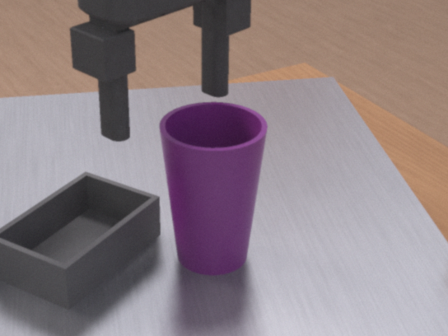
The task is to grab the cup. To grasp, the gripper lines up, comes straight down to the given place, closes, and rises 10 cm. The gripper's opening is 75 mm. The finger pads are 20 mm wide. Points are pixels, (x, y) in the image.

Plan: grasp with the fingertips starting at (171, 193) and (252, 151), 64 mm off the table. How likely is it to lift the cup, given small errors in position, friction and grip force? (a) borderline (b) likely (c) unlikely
b
